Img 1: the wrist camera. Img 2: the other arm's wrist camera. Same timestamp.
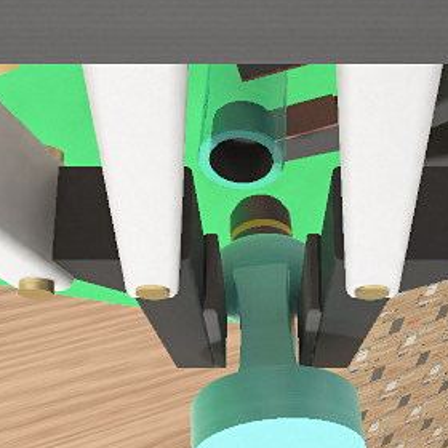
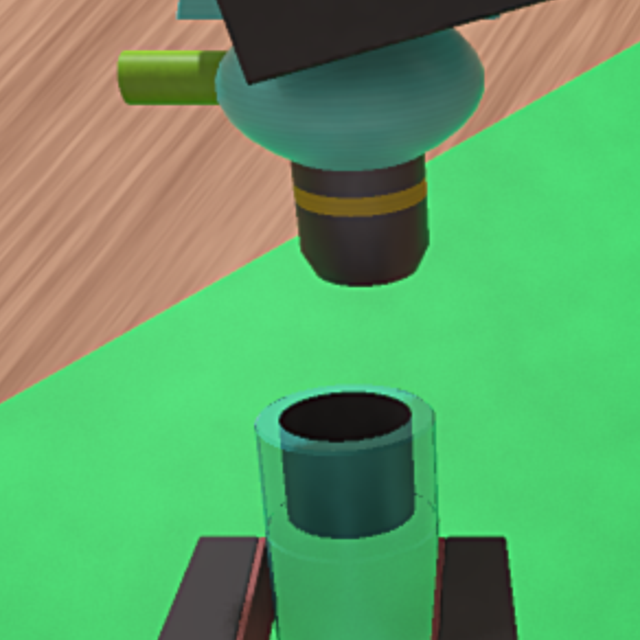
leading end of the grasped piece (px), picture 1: (259, 211)
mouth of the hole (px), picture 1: (241, 161)
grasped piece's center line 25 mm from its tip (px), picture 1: (267, 312)
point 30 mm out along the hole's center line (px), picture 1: (233, 270)
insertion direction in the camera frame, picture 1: [0.04, -0.85, 0.52]
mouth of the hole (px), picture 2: (345, 415)
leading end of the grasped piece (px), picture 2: (366, 266)
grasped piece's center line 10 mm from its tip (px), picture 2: (358, 166)
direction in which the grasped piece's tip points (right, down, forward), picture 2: [0.01, 0.84, 0.54]
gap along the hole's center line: 18.1 mm
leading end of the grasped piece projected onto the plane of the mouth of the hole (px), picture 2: (376, 435)
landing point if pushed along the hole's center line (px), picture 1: (262, 146)
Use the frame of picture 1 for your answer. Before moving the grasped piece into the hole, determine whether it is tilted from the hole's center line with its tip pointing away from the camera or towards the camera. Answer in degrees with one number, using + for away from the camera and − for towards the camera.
1
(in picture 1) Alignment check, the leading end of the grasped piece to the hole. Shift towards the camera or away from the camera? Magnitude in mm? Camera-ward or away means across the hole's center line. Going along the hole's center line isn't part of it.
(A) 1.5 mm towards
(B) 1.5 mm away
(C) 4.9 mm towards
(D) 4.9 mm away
D
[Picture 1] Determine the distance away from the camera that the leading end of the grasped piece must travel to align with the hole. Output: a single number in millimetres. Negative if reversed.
4.9
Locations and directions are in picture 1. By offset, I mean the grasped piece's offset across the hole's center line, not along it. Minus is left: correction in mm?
-4.5 mm
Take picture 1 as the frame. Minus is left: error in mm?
4.5 mm
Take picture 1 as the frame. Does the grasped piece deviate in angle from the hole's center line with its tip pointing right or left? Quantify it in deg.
left, 6°
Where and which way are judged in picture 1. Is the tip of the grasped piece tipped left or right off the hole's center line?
left
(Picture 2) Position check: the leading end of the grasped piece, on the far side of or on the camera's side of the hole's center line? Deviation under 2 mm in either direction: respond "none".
camera's side
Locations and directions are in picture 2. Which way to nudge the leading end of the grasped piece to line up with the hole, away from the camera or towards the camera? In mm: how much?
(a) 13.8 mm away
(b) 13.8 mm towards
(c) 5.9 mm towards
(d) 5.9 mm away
d
